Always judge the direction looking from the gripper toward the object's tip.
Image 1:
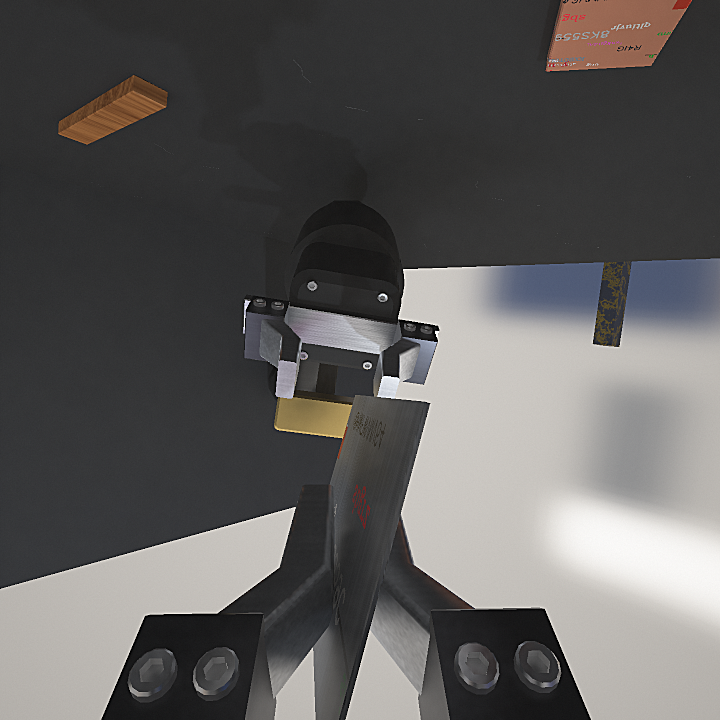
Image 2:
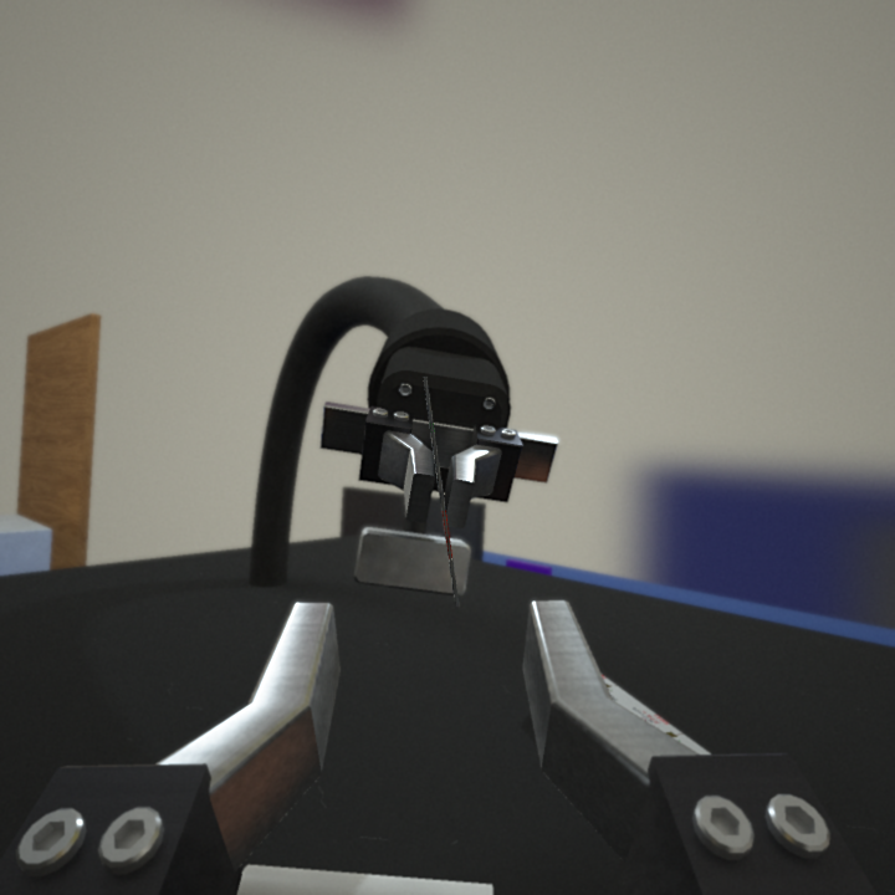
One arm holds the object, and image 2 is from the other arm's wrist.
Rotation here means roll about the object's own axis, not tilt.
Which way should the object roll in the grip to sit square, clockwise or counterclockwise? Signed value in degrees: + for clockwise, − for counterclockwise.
-16

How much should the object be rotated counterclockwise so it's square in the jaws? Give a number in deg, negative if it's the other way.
16
